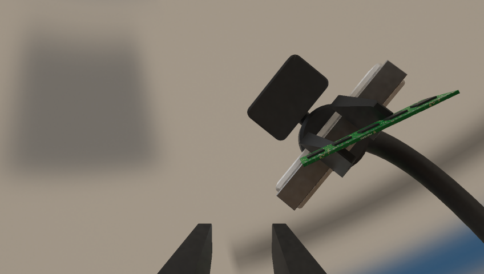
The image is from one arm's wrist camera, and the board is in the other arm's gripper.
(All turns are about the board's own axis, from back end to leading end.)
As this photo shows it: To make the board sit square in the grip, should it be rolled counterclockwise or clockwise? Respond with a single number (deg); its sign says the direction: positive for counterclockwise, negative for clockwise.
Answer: 25
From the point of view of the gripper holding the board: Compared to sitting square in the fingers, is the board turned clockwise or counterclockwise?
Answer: counterclockwise
